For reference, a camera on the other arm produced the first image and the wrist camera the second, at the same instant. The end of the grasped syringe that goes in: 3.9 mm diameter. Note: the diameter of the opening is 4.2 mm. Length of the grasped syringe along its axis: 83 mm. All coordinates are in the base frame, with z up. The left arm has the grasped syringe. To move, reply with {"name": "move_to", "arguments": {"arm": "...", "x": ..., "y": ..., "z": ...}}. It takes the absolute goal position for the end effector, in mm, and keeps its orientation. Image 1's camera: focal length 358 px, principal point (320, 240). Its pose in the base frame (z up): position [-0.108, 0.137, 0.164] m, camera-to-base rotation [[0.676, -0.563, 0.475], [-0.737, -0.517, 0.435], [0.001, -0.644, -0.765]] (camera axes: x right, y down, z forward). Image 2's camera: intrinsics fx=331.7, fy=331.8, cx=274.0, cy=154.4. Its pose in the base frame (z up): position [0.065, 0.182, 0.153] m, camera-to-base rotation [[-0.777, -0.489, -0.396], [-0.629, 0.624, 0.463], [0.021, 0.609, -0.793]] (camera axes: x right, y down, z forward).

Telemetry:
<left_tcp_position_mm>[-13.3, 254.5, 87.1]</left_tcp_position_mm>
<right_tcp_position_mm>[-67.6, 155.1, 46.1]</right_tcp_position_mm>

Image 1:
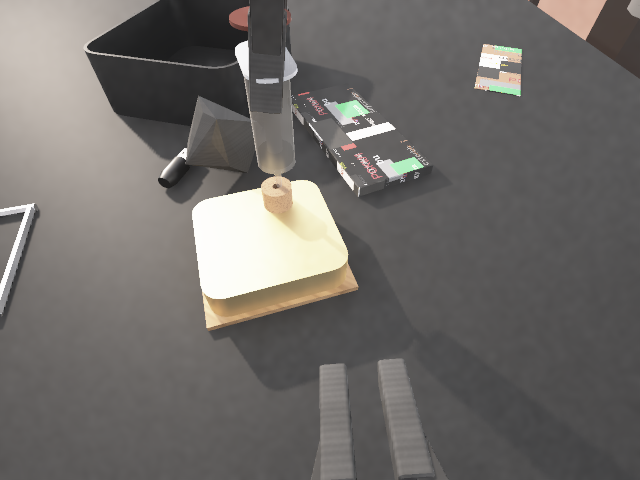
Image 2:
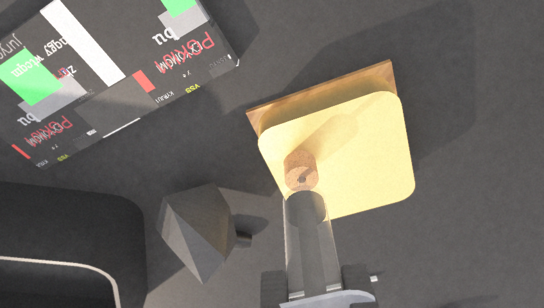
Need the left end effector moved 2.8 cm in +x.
{"name": "move_to", "arguments": {"arm": "left", "x": 14.7, "y": 254.5, "z": 87.1}}
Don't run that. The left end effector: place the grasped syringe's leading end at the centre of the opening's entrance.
{"name": "move_to", "arguments": {"arm": "left", "x": -14.6, "y": 255.6, "z": 86.9}}
